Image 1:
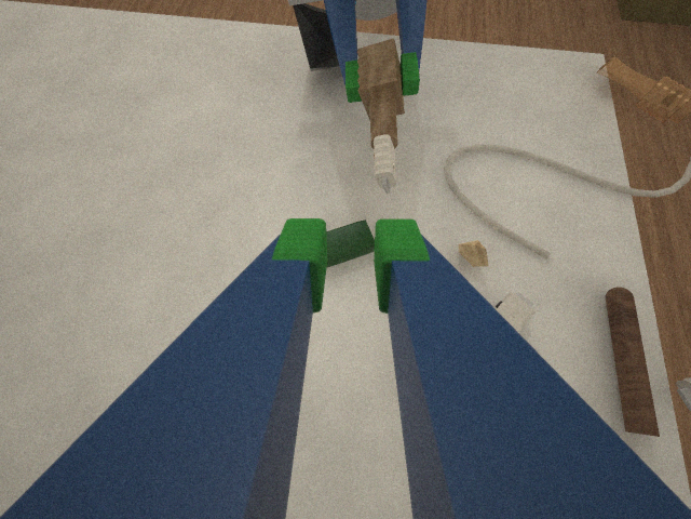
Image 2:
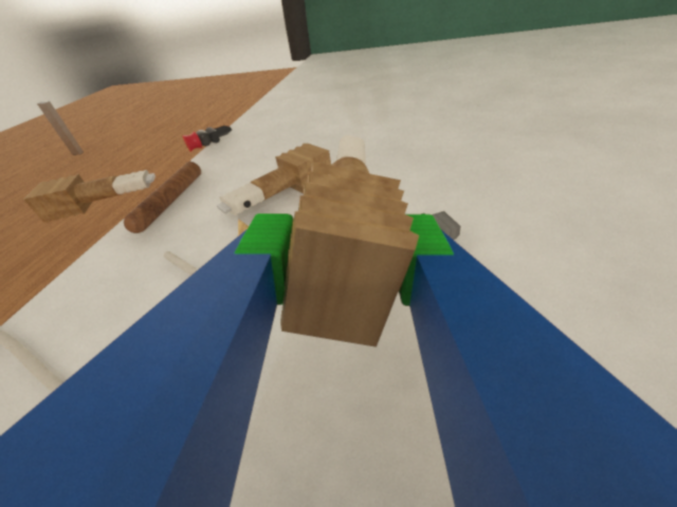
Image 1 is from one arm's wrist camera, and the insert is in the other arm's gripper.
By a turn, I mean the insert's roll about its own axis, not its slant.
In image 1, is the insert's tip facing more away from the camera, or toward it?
Toward

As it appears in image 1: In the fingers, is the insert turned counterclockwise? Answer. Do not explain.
Yes

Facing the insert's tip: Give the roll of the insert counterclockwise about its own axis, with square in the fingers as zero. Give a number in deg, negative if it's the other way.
11
